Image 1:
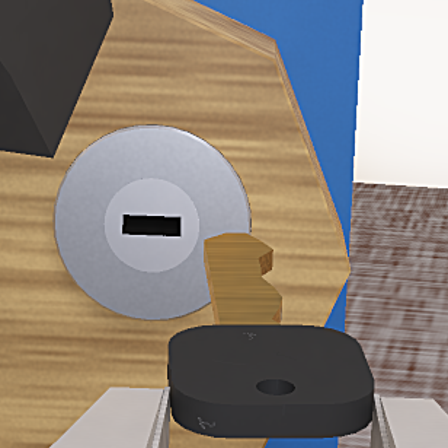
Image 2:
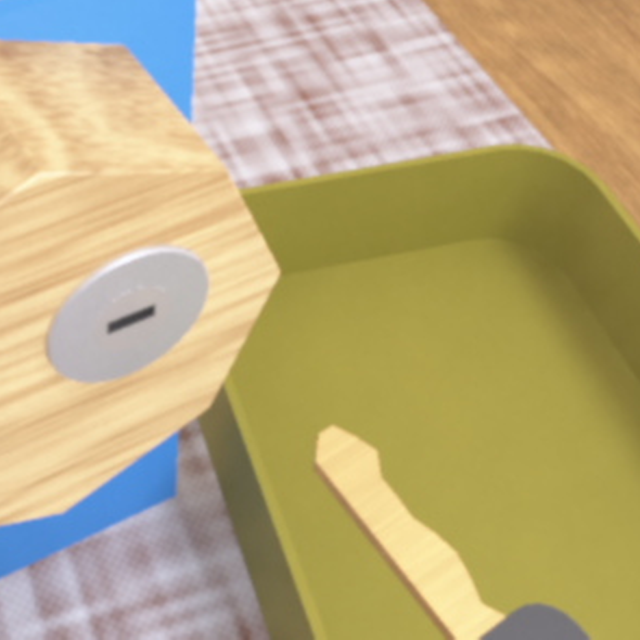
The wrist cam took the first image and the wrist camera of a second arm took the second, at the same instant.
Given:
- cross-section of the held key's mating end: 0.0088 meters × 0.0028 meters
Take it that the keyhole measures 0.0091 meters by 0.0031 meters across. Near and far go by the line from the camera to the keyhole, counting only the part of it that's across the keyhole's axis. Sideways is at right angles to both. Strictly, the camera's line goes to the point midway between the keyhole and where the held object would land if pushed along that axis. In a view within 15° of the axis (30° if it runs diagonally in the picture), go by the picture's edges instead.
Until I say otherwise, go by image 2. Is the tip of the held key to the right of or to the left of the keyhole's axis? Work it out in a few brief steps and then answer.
Tip at [324, 434], keyhole at [131, 319]
Gap along the axis ≈ 36.0 mm
Pushed straight in, it lands at [202, 269]
Its miss has a component of 87.1 px to the right
Scale that way ≈ 5.93 px/mm
Offset = 87.1 / 5.93 = 14.7 mm
Final answer: right
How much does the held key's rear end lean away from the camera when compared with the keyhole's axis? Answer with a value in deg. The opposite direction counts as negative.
9
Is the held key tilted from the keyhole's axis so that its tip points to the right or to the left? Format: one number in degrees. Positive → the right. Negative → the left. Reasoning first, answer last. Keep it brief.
Tip at [324, 434]
30 mm back along its center line: [467, 612]
If it were straight, that would be at [455, 612]
The difference has a component of 11.9 px to the right
At about 7.53 px/mm, that's 11.9 / 7.53 = 1.6 mm
Its rear end leans asin(1.6 / 30) = 3° that way, so its tip points to the left
Final answer: -3
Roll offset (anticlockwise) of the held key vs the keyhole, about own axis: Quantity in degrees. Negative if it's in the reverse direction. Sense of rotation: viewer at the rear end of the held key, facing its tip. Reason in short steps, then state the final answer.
Across its tip, its midline runs from [317, 438] to [331, 430]
Matched to the keyhole, that would run from [317, 438] to [331, 430]
So it's rolled about 0°
Final answer: 0
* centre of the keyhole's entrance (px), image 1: [151, 225]
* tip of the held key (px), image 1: [235, 242]
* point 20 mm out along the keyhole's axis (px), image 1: [141, 253]
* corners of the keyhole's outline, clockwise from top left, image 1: [122, 214], [181, 217], [180, 236], [122, 234]
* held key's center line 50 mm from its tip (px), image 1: [274, 402]
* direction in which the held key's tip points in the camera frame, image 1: [-0.10, -0.41, 0.91]
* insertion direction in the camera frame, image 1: [0.00, -0.29, 0.96]
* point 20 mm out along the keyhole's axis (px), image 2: [189, 409]
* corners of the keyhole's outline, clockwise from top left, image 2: [107, 323], [155, 303], [155, 315], [107, 334]
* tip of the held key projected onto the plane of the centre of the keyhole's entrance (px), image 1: [240, 194]
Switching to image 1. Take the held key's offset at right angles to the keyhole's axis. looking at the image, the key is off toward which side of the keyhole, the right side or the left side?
the right side
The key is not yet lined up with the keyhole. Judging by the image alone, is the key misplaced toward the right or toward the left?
Toward the right
